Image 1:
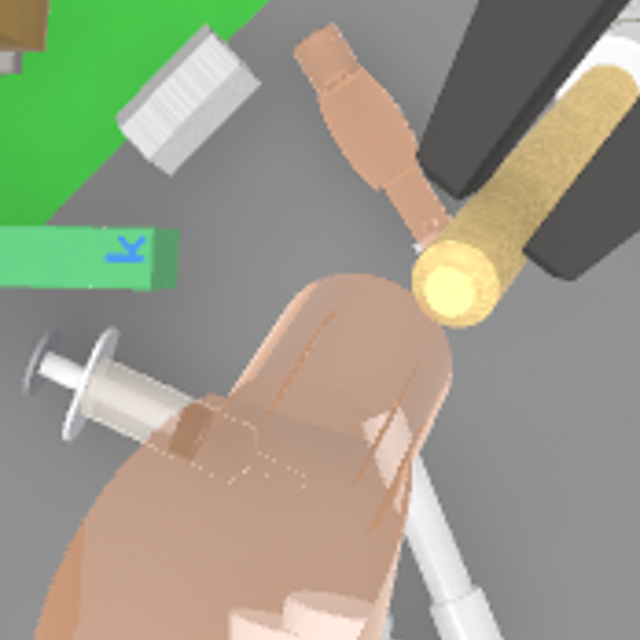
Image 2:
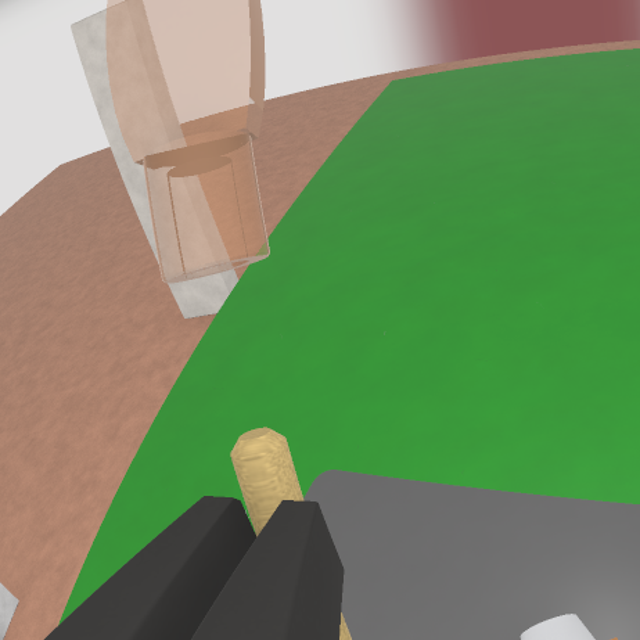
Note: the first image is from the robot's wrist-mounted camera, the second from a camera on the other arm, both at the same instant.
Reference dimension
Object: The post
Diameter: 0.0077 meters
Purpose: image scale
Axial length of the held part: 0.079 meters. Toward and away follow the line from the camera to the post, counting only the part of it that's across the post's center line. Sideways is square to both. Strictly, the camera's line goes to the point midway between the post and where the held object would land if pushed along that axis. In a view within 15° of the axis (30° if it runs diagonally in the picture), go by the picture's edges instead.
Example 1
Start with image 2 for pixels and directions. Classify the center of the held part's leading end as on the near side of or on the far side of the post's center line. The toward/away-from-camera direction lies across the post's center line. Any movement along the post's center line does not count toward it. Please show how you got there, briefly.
Image 2: leading end at (216, 269), post at (254, 433)
Image 1: leading end at (365, 353), post at (449, 291)
Let g be the gap along the axis, d the offset away from image 2's camera, and s the offset to the right in image 2
s ≈ 0.0 mm
In image 2 it looks 19.3 mm out along the axis: 0.96 g + 0.26 d = 19.3
In image 1 it looks -2.1 mm across the axis (right is positive): 0.63 d - 0.78 s = -2.1
Solving: g = 21.0 mm, d = -3.3 mm
Final answer: near side
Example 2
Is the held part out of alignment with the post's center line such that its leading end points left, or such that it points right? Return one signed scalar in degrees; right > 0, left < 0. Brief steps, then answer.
Leading end at (216, 269)
30 mm back along its center line: (185, 26)
If it were straight, that would be at (188, 16)
The difference has a component of 3.9 px left
At about 8.19 px/mm, that's 3.9 / 8.19 = 0.5 mm
Its back end leans asin(0.5 / 30) = 1° that way, so its leading end points right
Final answer: 1
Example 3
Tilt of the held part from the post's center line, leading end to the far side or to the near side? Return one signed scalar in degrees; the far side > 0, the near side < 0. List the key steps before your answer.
If it were straight, the held part would be seen about 88° from end-on
It's seen about 95° from end-on
Its back end leans 95 - 88 = 7° to the far side, so its leading end points to the near side
Final answer: -7
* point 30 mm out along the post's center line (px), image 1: (327, 450)
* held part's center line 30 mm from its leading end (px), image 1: (224, 608)
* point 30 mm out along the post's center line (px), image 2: (204, 192)
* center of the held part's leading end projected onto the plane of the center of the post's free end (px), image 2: (256, 440)
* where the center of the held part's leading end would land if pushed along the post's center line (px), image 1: (447, 254)
